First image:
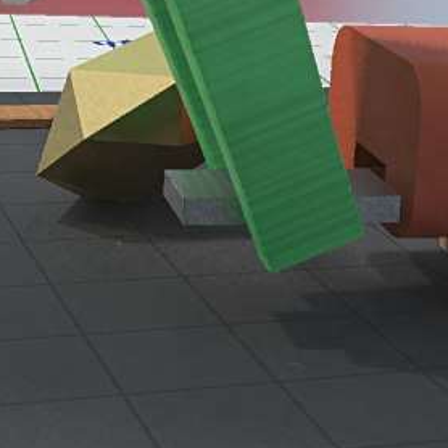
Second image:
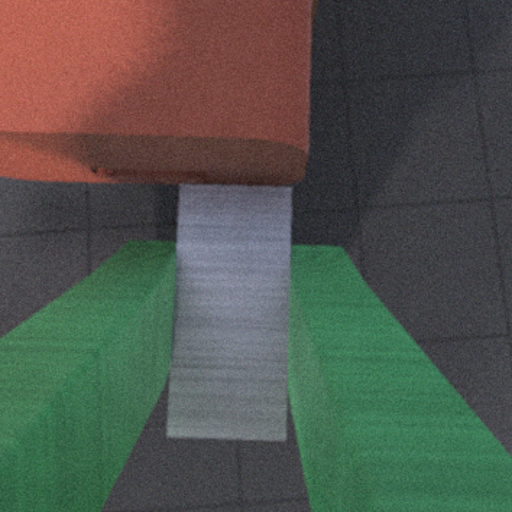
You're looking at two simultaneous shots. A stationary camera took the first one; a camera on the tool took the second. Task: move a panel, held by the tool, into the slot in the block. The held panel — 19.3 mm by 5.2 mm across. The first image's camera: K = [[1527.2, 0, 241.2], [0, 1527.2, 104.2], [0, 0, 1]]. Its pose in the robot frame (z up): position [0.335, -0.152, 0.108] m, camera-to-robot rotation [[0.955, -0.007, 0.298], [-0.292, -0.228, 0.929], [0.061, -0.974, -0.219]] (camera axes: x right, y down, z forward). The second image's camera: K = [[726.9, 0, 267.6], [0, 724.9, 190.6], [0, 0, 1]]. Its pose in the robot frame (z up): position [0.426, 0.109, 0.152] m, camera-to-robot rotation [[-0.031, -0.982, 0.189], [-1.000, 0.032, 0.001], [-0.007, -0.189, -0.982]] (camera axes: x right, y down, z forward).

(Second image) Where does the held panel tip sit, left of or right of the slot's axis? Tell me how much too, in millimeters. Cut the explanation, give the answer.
Right, 15.2 mm
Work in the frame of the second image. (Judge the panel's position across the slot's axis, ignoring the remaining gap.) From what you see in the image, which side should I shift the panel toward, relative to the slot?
The left
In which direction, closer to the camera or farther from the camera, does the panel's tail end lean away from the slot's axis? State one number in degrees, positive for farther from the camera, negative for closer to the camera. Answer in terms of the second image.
+0.1
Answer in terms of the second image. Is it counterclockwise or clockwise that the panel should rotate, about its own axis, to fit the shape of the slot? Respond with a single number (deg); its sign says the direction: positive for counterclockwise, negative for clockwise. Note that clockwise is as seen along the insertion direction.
0.0
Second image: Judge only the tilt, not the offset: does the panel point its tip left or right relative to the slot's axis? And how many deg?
Left, 0.1°
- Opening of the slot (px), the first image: (369, 166)
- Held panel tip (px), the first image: (384, 194)
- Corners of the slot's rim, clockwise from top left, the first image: (355, 139), (386, 165), (383, 194), (353, 167)
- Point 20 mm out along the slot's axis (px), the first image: (275, 166)
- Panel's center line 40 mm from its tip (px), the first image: (184, 196)
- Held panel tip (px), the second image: (236, 187)
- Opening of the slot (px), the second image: (150, 173)
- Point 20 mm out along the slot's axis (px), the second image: (143, 288)
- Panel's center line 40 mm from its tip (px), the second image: (227, 423)
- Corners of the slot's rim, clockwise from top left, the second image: (88, 167), (206, 171), (209, 178), (96, 175)
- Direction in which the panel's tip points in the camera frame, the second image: [0.03, -0.98, 0.19]
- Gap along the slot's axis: 1.7 mm
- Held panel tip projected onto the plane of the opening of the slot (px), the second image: (237, 177)
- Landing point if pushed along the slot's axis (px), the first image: (392, 194)
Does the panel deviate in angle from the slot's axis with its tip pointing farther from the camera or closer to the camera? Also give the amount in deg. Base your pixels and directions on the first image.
Farther, 0.1°
